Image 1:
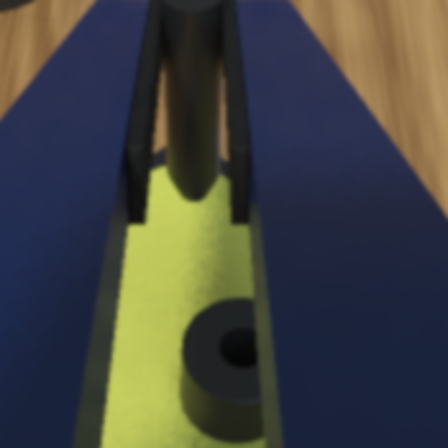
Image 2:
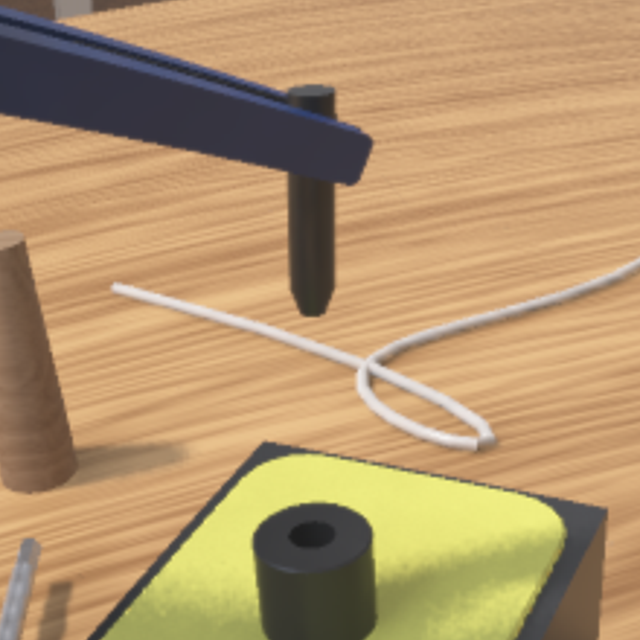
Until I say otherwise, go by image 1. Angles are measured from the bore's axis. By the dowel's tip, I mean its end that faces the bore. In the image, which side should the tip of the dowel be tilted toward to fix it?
Left
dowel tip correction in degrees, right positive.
-2
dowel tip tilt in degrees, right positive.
2
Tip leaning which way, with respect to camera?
Toward the camera.
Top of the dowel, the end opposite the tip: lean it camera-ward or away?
Camera-ward
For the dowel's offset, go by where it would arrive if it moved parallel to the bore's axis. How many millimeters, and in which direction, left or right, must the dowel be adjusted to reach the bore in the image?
9 mm, right
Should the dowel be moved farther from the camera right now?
No
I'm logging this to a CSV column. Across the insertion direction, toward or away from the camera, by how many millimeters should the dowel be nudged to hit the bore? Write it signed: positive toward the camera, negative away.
5
